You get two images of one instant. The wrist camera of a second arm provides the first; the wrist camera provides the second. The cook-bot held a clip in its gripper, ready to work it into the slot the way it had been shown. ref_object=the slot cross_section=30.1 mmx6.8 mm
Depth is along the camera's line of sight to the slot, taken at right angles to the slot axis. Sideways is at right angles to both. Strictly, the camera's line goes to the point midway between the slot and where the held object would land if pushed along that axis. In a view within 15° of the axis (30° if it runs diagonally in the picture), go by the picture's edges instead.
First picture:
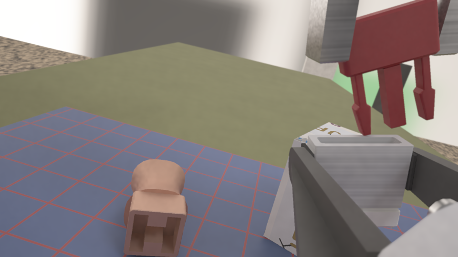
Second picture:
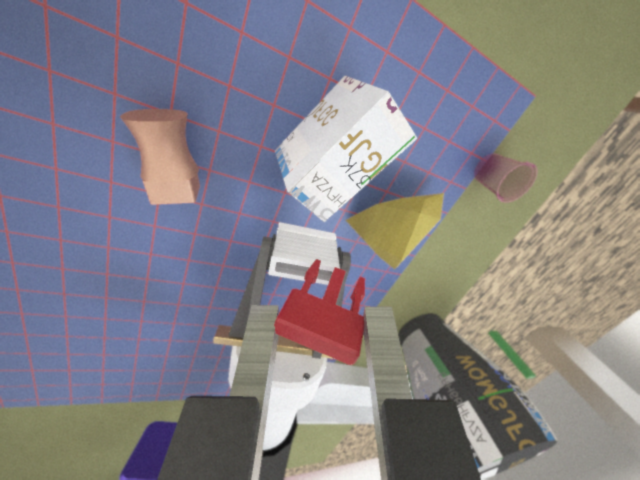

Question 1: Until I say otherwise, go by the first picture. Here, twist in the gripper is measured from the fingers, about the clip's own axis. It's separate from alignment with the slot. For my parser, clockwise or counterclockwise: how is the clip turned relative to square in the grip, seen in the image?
clockwise
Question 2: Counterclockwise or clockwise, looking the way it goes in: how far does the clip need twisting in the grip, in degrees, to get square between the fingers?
counterclockwise, 16 degrees
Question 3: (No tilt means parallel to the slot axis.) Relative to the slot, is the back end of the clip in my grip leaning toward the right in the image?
No
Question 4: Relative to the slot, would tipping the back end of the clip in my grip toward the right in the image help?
Yes
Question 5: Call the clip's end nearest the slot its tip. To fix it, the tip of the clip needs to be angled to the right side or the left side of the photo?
It needs to be angled to the left side.
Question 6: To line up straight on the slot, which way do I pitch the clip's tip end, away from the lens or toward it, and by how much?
Toward the lens, 9°
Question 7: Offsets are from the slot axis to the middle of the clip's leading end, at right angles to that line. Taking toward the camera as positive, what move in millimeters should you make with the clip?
13.2 mm
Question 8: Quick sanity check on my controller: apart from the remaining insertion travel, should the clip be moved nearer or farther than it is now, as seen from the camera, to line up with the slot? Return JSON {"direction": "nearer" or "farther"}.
{"direction": "nearer"}
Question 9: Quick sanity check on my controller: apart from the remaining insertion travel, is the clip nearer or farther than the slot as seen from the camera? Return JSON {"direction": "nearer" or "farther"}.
{"direction": "farther"}
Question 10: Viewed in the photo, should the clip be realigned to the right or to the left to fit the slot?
Left
